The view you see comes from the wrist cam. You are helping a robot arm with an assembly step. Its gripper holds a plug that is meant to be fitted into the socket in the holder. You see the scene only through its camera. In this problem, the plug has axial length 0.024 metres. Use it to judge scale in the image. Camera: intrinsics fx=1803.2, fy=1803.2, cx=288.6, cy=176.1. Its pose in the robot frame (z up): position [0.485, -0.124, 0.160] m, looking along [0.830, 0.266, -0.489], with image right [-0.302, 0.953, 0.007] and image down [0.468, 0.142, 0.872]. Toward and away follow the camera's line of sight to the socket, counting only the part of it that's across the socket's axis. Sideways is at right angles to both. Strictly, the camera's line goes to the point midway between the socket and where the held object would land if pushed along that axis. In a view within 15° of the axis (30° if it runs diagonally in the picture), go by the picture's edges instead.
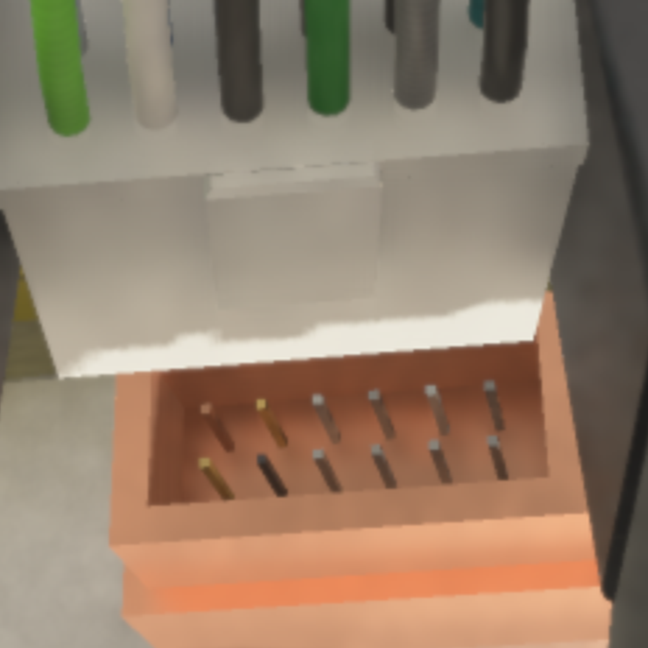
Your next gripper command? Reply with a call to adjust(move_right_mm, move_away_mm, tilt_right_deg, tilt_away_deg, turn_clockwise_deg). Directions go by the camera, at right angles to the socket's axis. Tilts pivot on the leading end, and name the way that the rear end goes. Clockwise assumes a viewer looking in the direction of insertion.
adjust(-0.6, 0.1, -9, 4, 4)

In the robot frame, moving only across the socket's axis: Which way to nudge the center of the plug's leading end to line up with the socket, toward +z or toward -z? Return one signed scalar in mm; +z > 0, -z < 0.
+0.1

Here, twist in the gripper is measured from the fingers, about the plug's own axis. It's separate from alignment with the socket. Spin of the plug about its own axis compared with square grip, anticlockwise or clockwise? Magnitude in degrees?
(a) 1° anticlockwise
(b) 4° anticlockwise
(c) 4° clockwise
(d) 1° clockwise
b

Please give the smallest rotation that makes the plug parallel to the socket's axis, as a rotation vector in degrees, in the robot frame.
[0, -1, 10]

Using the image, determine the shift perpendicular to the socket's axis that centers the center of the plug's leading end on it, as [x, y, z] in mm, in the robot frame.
[0.3, -0.5, 0.1]

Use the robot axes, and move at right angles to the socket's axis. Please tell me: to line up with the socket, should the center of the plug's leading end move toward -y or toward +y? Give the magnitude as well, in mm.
0.5 mm -y
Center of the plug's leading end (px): (289, 278)
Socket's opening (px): (342, 416)
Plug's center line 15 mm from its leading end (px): (285, 158)
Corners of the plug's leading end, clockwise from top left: (56, 217), (507, 182), (532, 342), (59, 380)
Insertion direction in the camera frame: [0.19, 0.48, 0.86]
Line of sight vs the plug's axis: 25°
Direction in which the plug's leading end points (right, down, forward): [0.02, 0.48, 0.88]
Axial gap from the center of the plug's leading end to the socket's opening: 22.7 mm
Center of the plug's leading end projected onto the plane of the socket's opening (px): (351, 414)
